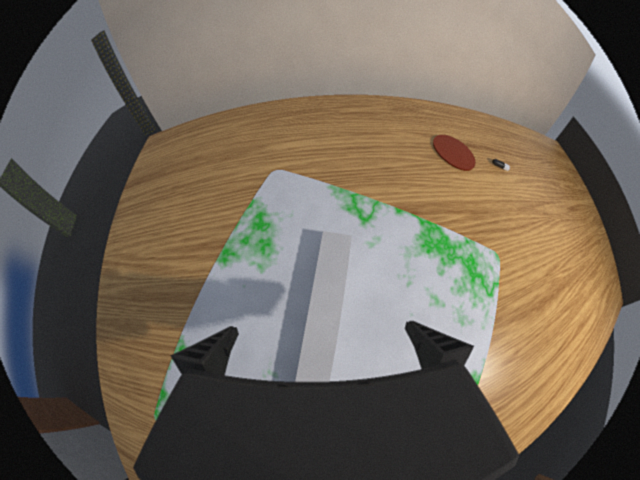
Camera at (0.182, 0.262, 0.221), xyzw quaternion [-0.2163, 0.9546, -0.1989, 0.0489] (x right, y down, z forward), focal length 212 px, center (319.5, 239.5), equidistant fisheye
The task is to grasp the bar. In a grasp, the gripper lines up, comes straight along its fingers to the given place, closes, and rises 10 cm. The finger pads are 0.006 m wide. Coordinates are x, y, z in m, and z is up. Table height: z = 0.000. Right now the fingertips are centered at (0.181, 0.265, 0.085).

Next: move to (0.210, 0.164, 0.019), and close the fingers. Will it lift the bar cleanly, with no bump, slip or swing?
No
